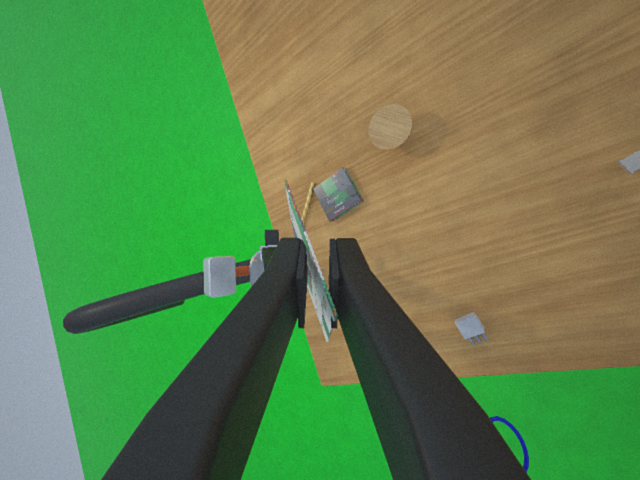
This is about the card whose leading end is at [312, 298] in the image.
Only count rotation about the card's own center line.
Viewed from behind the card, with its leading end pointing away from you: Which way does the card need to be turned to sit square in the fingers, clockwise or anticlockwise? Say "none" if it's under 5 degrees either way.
clockwise
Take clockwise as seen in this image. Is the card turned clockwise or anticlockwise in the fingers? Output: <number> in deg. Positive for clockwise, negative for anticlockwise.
-19.8
